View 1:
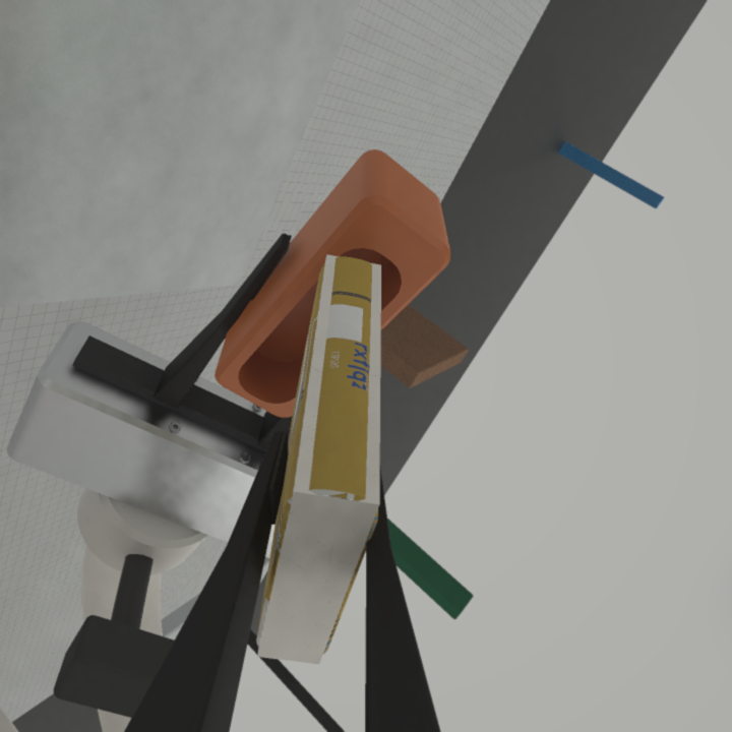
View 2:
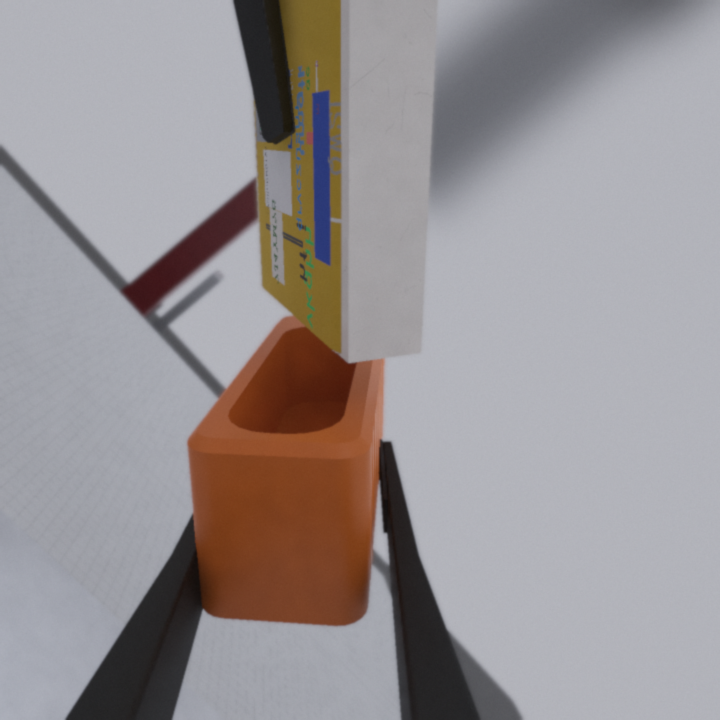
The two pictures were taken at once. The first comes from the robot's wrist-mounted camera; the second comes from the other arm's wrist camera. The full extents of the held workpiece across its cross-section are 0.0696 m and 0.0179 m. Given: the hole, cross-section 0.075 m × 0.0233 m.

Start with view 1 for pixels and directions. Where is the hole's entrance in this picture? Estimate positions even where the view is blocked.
(314, 333)
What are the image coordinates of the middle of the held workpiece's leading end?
(333, 349)
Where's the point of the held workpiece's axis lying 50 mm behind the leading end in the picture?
(321, 471)
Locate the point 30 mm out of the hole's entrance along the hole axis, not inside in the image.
(307, 392)
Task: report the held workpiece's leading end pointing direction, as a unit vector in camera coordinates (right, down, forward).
[0.03, -0.65, 0.76]
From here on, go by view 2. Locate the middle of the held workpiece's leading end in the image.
(326, 312)
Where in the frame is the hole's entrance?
(307, 366)
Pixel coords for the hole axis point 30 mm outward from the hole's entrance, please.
(305, 242)
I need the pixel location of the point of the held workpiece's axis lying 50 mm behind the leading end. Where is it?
(323, 92)
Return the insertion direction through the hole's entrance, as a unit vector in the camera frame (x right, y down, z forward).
[-0.01, 0.95, 0.31]
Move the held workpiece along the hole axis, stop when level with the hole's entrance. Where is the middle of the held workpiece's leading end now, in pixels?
(326, 359)
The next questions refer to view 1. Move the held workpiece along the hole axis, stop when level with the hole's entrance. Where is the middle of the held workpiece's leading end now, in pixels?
(335, 327)
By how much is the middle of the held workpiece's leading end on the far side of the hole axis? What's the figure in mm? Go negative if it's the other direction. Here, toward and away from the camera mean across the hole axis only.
-3.5
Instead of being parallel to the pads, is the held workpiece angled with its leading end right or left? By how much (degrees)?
Right, 1°
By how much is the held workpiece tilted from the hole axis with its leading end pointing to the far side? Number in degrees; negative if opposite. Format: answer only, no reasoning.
-1
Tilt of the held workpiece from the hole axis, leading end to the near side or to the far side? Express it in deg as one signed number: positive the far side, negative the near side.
-1
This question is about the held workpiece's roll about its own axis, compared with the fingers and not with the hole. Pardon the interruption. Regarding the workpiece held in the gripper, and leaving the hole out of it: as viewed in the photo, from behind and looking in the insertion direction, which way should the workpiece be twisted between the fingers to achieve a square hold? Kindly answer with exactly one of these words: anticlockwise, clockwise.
anticlockwise
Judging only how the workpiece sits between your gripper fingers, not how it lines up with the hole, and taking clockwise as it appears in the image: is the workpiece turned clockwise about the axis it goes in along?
Yes
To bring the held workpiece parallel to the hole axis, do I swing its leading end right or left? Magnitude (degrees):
Left, 1°
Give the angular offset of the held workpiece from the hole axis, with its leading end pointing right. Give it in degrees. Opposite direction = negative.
1
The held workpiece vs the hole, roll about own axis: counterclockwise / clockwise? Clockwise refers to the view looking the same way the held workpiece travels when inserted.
Counterclockwise
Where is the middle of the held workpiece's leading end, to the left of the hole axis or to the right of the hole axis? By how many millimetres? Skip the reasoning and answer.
Right, 6.6 mm
